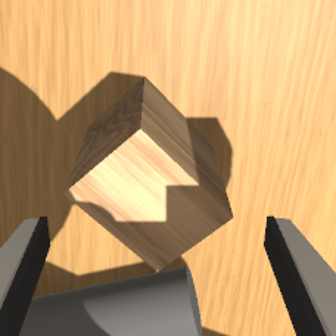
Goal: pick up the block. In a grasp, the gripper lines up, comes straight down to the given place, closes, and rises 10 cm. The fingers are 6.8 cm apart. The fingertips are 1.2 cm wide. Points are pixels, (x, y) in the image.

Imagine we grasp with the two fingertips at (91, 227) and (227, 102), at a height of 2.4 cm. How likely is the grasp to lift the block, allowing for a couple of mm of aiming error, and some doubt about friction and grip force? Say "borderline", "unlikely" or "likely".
likely
